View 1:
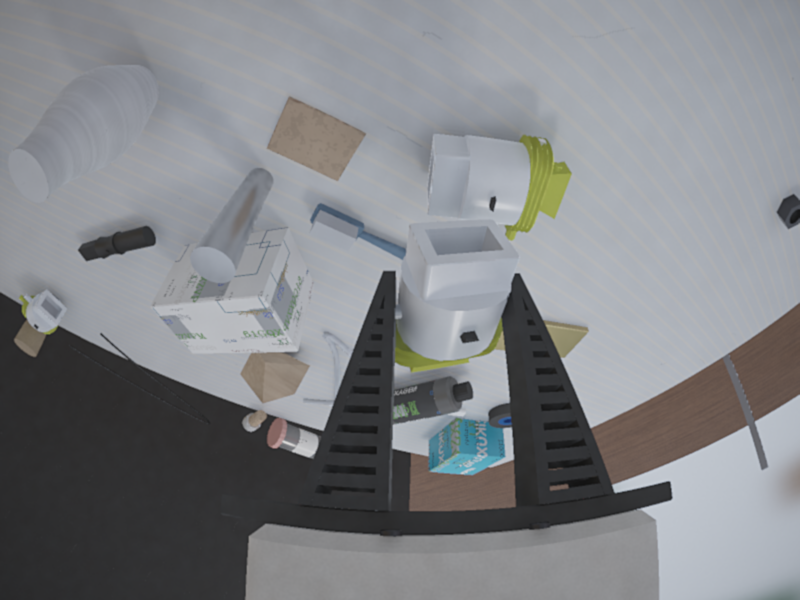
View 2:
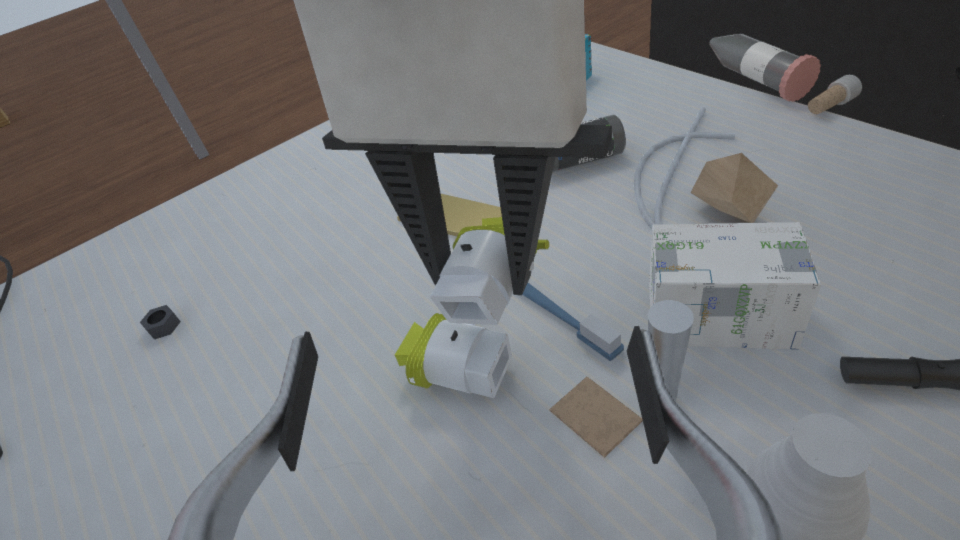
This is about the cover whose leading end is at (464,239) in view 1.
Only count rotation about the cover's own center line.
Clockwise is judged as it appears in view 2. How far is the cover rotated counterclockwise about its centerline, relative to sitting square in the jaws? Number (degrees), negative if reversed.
14.5
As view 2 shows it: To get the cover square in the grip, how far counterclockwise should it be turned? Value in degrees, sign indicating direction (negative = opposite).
-14.5
